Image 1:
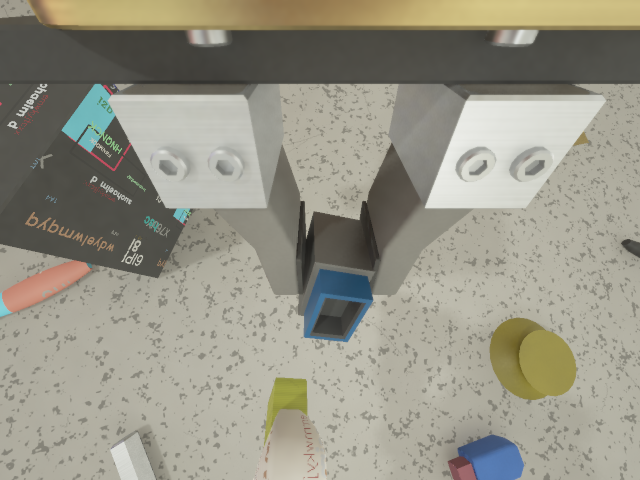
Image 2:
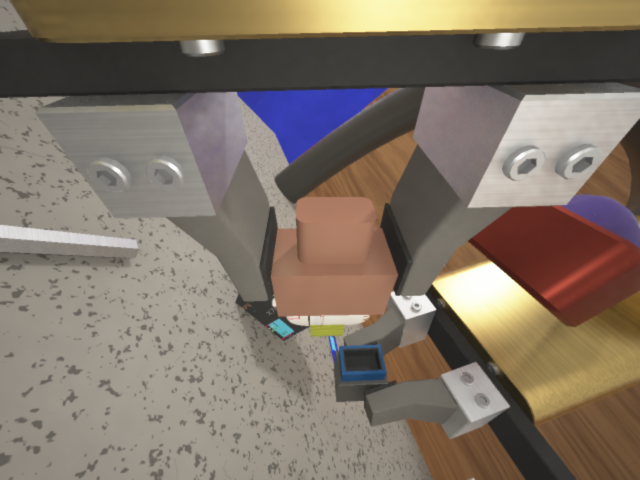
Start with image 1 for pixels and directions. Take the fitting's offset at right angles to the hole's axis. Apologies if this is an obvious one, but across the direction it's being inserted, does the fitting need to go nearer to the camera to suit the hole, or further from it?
nearer
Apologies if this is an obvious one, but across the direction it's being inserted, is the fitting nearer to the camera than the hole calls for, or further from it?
further
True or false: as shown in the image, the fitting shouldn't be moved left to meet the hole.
True
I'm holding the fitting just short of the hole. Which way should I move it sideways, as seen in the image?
Right.
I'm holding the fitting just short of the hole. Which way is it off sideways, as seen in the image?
Left.
